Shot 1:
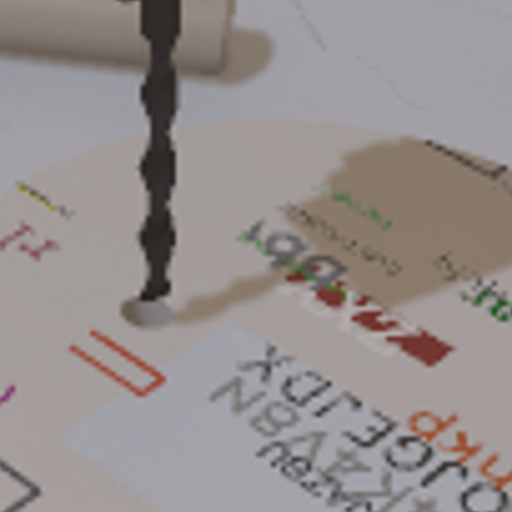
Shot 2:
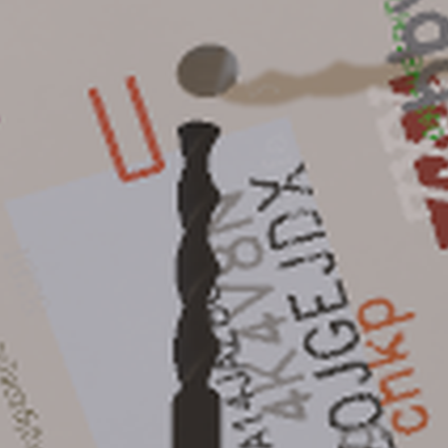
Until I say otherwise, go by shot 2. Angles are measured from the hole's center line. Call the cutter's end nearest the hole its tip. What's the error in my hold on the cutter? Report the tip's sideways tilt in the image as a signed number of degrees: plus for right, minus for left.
6°
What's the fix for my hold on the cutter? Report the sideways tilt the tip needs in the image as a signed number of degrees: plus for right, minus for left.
-6°
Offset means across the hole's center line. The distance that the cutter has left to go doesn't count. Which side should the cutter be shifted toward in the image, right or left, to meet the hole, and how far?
Right, 1.3 mm
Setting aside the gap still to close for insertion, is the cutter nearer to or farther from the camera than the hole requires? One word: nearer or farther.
farther
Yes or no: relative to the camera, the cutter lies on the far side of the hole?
Yes
